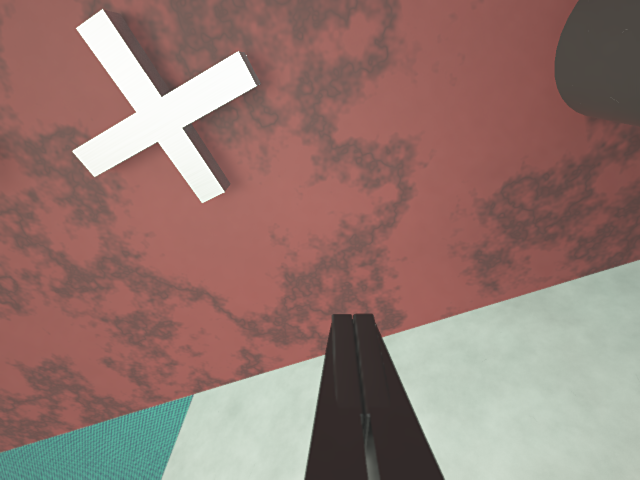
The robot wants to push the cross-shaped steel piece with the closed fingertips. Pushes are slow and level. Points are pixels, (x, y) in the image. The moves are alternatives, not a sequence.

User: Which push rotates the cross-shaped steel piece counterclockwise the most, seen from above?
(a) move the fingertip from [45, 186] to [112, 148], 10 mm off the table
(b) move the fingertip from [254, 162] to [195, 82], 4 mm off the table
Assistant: (b)

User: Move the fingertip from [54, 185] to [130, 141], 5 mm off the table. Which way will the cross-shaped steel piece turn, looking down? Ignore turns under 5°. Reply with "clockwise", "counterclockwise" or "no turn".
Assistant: no turn

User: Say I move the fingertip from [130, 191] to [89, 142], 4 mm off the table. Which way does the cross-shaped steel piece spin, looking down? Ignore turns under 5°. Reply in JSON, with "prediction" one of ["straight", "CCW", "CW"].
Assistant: {"prediction": "CW"}

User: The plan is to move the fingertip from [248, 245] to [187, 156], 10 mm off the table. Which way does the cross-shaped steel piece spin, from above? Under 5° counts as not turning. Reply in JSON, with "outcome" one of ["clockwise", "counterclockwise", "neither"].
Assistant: {"outcome": "neither"}

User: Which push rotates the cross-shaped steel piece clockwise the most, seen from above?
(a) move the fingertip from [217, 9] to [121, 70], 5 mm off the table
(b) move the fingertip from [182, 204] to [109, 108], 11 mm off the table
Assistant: (b)
